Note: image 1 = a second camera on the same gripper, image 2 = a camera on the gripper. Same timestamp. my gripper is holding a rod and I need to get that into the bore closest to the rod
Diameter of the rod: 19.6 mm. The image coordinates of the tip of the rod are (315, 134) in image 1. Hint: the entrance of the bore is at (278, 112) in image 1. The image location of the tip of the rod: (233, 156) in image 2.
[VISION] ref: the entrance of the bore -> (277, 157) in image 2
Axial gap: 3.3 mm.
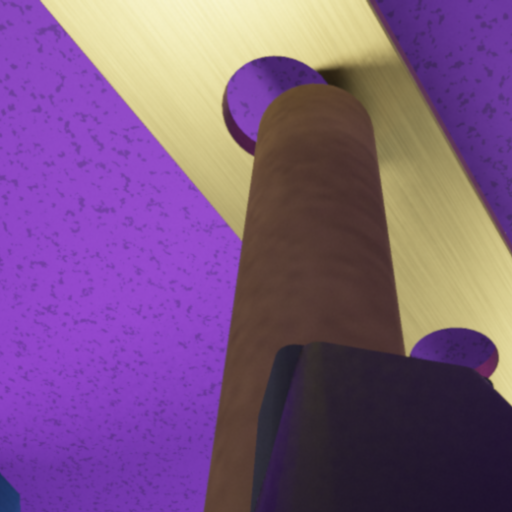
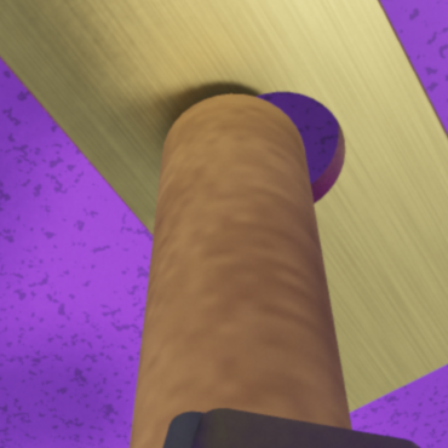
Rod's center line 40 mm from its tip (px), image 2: (238, 337)
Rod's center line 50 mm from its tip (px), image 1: (315, 336)
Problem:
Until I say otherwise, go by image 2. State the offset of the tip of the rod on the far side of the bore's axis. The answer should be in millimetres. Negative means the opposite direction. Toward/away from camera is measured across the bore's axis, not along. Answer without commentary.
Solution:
-3.7
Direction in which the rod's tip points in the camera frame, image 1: [-0.01, -0.64, 0.77]
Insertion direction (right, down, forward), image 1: [0.07, -0.63, 0.77]
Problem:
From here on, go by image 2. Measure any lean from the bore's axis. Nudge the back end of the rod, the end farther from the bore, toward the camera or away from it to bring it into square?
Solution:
Away from it
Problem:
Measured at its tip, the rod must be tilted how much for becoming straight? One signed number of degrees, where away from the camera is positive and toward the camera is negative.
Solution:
-1.6°
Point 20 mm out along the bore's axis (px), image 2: (298, 232)
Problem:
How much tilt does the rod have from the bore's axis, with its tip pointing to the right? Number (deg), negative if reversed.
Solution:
+4.2
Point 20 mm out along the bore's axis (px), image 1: (262, 169)
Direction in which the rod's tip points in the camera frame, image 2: [-0.01, -0.64, 0.77]
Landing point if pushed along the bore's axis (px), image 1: (317, 125)
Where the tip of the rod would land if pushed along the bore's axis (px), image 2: (231, 145)
